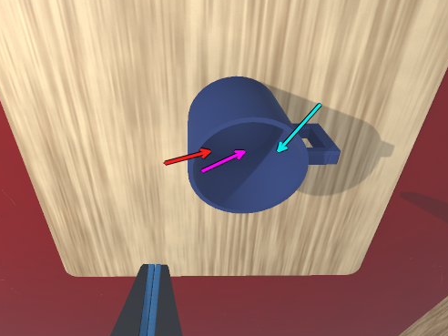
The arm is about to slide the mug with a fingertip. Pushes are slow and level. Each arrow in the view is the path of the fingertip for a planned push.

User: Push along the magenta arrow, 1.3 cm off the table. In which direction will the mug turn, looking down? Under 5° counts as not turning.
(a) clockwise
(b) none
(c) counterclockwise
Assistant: c
